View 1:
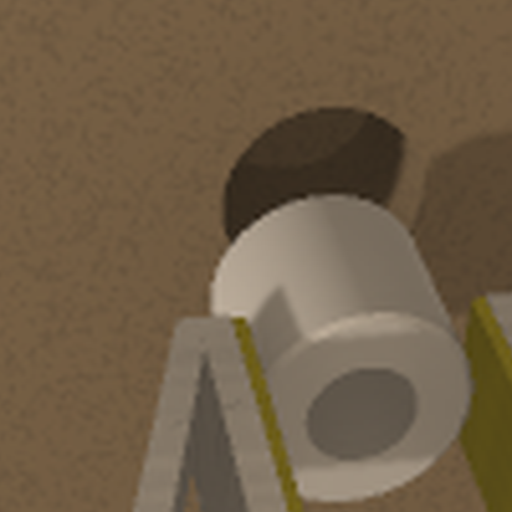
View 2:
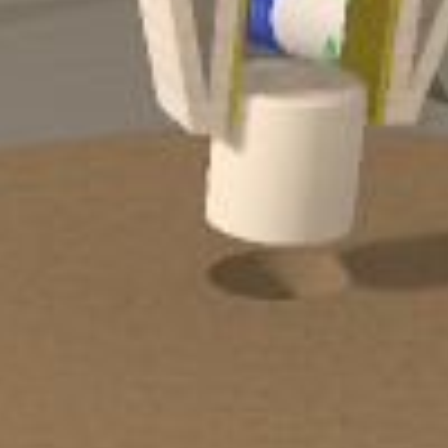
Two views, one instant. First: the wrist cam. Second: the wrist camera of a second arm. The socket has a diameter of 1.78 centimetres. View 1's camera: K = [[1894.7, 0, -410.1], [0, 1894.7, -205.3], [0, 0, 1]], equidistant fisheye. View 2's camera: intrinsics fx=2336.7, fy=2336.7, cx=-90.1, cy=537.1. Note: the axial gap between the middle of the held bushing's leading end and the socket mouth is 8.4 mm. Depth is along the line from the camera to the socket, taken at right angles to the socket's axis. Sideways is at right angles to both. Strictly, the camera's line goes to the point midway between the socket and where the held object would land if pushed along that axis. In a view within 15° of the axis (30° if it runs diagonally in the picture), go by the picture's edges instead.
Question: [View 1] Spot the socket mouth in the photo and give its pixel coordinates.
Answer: [325, 202]
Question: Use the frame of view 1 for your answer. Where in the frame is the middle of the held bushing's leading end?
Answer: [315, 287]
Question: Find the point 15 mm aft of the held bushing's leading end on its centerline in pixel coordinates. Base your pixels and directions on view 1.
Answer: [355, 397]
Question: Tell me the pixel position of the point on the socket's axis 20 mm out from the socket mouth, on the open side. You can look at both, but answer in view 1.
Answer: [362, 328]
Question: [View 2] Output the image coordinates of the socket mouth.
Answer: [280, 273]
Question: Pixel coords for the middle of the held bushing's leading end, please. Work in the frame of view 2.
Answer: [278, 219]
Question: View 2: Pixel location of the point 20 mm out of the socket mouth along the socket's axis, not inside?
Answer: [282, 116]
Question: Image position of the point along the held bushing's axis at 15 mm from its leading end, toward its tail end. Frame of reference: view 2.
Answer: [291, 98]
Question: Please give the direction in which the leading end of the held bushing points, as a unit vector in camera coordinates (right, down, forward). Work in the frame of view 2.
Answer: [-0.03, 0.88, 0.47]
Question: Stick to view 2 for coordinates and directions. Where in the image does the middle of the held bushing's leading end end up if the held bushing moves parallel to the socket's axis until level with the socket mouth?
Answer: [277, 284]
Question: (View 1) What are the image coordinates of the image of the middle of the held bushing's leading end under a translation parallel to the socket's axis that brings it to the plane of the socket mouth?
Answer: [302, 237]
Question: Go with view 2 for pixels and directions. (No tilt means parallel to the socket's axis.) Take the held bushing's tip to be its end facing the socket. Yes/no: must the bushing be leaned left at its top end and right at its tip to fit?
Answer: yes
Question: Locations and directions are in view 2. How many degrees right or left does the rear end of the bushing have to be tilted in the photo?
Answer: 5° left.
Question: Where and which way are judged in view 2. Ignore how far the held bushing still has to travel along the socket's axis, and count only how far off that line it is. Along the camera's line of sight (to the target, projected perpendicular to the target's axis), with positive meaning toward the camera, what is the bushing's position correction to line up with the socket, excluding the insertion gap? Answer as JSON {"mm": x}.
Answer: {"mm": -3.8}
